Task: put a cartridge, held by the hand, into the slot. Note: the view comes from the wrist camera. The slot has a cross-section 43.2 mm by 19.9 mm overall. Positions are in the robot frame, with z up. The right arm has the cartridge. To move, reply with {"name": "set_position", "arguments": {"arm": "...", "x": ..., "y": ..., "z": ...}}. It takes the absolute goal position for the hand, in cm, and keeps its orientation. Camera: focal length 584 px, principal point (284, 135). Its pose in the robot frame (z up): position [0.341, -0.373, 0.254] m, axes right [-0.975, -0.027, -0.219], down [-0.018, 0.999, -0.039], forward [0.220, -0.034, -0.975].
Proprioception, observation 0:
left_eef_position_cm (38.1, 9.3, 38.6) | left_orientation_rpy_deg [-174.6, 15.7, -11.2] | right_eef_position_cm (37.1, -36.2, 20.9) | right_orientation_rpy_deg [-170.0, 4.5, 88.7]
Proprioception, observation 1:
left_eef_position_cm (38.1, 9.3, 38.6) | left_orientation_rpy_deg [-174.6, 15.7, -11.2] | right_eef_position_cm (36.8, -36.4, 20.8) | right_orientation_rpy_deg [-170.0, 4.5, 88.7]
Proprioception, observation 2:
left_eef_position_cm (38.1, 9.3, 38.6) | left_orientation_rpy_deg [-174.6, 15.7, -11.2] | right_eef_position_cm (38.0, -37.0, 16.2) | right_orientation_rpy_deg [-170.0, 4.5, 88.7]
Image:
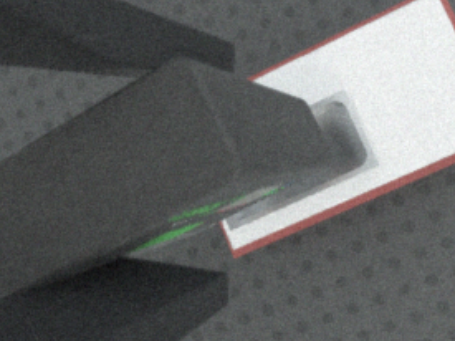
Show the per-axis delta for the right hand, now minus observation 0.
(0.9, -0.8, -4.7)
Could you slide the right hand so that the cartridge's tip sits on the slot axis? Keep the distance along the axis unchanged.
{"name": "set_position", "arguments": {"arm": "right", "x": 37.6, "y": -37.2, "z": 16.2}}
